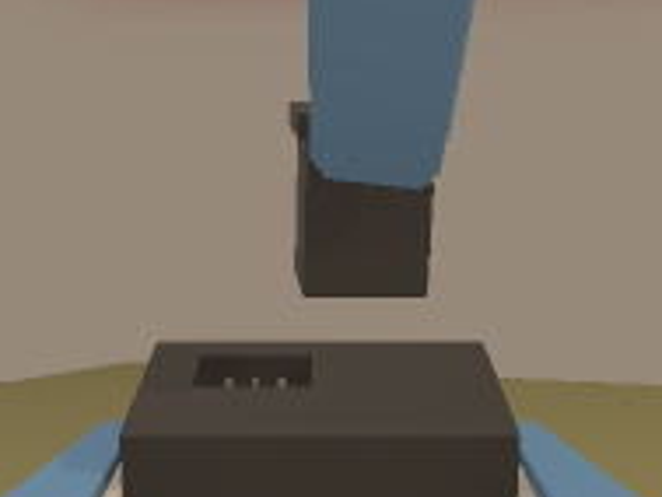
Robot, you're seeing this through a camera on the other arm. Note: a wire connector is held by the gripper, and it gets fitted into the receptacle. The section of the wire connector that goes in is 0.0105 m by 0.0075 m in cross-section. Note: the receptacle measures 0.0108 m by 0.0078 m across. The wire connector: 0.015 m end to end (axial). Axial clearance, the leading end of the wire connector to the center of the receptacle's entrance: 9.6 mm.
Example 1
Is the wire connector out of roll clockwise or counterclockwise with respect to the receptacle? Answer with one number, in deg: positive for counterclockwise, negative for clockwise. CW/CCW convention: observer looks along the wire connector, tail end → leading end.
+6
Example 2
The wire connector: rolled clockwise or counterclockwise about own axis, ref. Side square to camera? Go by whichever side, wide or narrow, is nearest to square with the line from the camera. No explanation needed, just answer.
counterclockwise
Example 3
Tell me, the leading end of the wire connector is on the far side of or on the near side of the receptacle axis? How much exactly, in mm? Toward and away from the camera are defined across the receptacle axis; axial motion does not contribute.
near side, 4.5 mm
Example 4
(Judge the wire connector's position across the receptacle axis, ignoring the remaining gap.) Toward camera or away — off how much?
4.5 mm toward the camera.
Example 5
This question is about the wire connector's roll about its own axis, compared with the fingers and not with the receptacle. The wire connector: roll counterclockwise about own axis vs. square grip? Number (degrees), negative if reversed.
+15
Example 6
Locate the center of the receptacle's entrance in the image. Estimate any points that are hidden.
(254, 370)
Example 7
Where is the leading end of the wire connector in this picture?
(358, 286)
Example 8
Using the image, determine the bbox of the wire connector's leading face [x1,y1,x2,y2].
[294, 274, 427, 299]
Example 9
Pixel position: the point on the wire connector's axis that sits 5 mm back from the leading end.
(361, 230)
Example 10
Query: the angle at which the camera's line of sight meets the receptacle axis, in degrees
68°
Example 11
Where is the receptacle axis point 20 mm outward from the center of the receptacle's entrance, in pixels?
(250, 157)
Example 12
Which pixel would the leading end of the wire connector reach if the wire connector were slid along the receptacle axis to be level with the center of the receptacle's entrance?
(357, 389)
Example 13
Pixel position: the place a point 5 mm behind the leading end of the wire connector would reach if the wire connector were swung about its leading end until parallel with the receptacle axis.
(359, 230)
